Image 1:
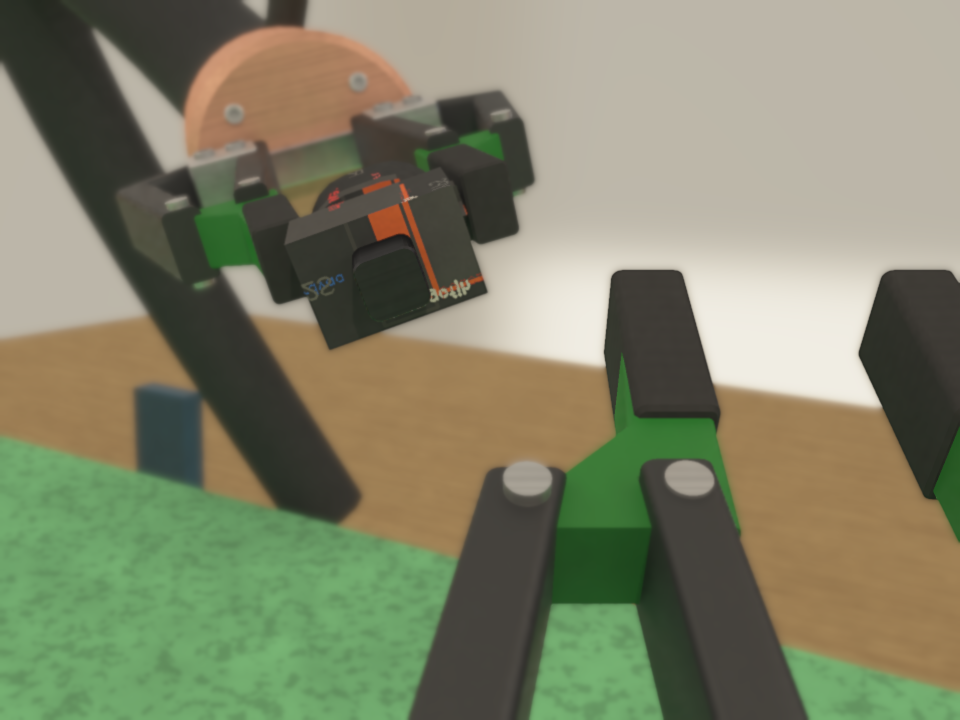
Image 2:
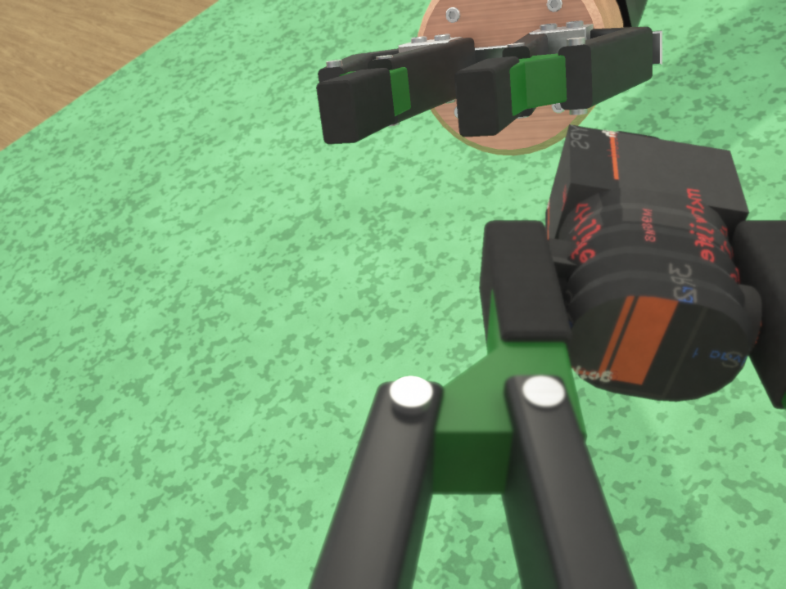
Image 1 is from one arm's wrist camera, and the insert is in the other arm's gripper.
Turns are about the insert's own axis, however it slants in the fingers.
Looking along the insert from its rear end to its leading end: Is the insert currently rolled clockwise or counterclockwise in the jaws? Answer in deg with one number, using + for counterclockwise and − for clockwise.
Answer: -6
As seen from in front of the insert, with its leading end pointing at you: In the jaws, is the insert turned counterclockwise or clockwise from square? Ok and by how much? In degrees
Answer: Counterclockwise, 6°
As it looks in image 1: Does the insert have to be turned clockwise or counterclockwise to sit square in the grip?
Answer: Clockwise
